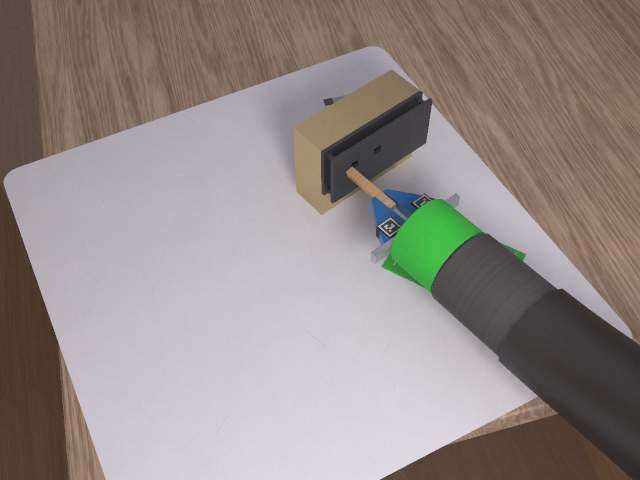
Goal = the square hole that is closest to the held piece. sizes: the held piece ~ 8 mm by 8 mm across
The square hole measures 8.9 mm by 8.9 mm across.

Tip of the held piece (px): [349, 171]
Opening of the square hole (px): [355, 164]
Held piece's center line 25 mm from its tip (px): [367, 186]
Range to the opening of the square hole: 69.6 cm
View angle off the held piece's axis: 60°
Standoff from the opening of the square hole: 0.2 mm
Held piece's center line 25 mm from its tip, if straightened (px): [367, 187]
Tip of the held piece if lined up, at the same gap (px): [355, 164]
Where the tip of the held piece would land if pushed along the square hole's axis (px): [349, 171]
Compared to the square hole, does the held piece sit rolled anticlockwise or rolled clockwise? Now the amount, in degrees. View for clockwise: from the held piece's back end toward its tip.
Can't tell exactly from this view: probably between 27° clockwise and 26° anticlockwise. I'd look again from closer, or from another side.
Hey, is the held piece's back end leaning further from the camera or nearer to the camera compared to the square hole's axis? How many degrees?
1° nearer
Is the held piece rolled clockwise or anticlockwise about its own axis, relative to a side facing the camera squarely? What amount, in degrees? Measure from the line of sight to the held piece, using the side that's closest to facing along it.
Hard to tell from this view: somewhere between 44° clockwise and 9° anticlockwise. I'd look again from closer, or from another side.
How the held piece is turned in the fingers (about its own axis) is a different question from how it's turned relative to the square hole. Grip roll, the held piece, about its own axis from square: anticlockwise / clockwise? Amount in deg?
Unclear from this view: probably between 5° anticlockwise and 58° anticlockwise. A closer look or another angle would help.
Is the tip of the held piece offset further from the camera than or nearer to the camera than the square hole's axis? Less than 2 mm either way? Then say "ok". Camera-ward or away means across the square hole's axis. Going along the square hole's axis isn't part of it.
ok
